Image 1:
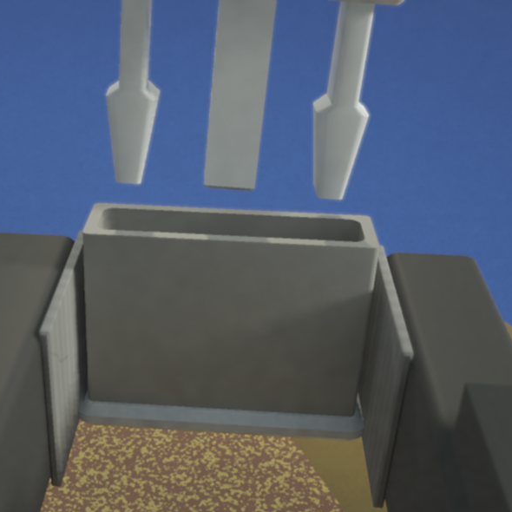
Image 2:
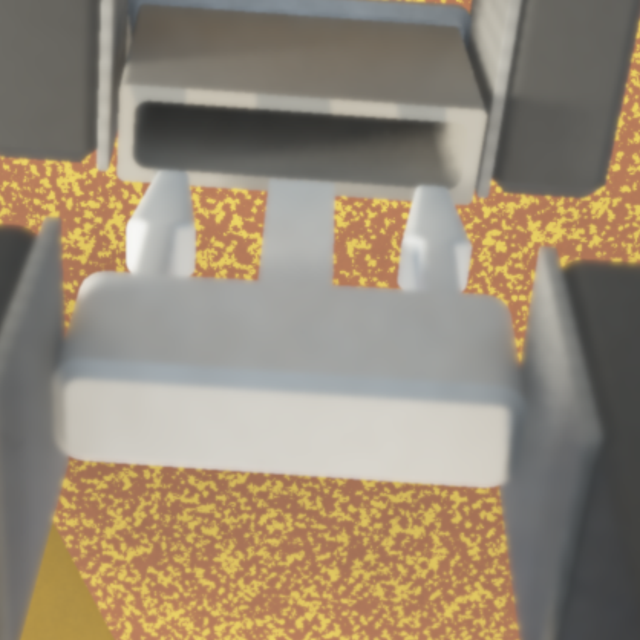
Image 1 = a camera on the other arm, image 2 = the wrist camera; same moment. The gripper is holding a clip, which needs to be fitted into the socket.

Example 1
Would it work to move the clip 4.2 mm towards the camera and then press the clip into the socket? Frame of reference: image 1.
No. Tilt the clip's tail end 3° left, pivoting on its leading end. Then make that move, and slide it straight in.
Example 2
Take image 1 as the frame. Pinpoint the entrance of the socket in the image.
(230, 224)
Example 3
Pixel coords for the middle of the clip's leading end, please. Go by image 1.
(228, 182)
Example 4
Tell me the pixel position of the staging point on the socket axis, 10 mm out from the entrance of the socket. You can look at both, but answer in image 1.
(235, 135)
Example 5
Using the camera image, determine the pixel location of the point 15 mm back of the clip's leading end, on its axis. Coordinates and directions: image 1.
(242, 46)
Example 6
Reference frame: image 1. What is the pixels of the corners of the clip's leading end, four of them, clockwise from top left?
(119, 166), (336, 183), (342, 200), (115, 182)
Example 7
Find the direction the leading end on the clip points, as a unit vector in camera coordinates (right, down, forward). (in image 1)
[-0.07, 0.88, 0.48]
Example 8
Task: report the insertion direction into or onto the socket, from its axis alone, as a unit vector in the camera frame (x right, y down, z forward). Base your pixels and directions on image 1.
[-0.02, 0.88, 0.48]
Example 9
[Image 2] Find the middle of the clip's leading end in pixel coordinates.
(300, 206)
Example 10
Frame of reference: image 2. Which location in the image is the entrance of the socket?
(299, 145)
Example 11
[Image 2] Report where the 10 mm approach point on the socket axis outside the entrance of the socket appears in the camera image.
(301, 194)
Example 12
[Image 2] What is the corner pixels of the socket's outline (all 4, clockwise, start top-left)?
(134, 99), (470, 123), (459, 191), (132, 167)
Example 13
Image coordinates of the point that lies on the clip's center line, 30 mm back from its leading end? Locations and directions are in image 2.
(288, 392)
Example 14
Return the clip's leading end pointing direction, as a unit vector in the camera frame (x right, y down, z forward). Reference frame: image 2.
[0.08, -0.55, 0.83]
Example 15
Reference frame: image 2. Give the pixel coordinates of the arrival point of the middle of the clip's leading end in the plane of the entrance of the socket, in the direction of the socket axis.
(299, 190)
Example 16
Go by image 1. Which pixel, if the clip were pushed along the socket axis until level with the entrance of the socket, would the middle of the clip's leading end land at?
(227, 209)
